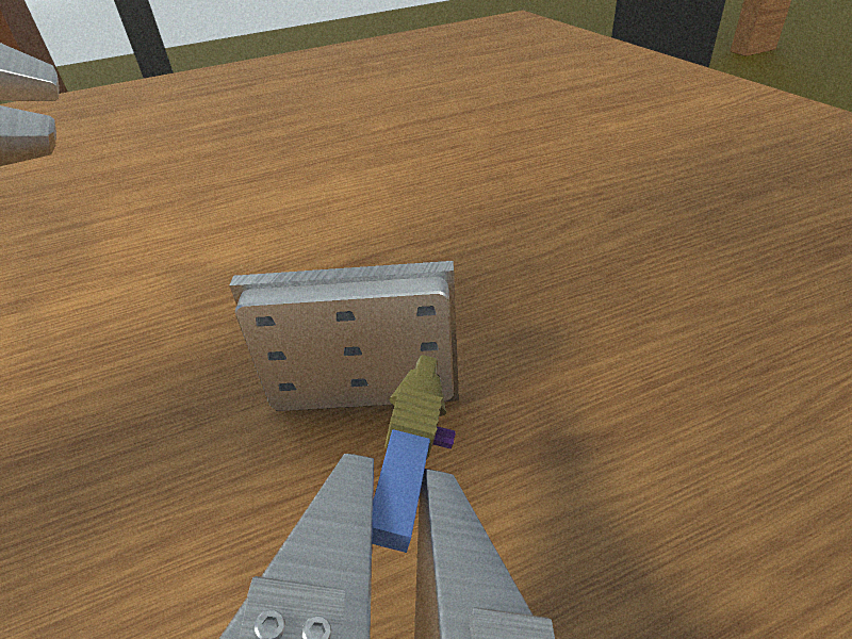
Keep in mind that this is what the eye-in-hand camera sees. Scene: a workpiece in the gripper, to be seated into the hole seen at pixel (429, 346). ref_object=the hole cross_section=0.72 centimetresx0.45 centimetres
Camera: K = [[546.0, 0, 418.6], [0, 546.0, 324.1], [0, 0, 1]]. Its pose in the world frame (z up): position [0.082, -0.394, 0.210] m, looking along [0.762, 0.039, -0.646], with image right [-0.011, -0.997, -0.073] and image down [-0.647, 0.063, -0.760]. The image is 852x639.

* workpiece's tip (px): (428, 361)
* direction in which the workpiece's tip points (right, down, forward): [0.16, -0.57, 0.81]
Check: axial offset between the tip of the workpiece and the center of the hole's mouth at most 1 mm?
no
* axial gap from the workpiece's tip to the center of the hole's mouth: 26 mm
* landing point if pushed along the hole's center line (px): (426, 311)
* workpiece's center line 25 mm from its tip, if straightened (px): (430, 421)
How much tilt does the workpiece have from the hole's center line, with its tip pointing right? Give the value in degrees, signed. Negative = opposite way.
10
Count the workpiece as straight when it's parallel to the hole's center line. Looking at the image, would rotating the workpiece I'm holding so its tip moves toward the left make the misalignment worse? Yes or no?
No
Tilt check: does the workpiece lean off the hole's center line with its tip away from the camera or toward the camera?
away
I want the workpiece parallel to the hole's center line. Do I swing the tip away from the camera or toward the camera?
toward
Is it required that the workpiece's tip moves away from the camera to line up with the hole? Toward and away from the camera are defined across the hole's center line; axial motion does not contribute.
yes
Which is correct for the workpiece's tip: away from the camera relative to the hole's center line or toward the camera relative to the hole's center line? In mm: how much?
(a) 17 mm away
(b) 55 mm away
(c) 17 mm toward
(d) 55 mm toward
c
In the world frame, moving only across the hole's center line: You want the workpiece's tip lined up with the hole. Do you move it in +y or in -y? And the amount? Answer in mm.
0 mm
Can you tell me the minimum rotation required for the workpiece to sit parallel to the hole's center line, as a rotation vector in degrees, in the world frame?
[0, -6, 9]
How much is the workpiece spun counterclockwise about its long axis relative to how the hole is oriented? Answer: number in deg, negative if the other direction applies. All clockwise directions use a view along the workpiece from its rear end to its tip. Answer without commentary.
-14
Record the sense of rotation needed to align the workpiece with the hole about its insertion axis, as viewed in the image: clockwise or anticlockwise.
anticlockwise
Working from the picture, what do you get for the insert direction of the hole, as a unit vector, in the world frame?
[1.00, 0.00, 0.00]
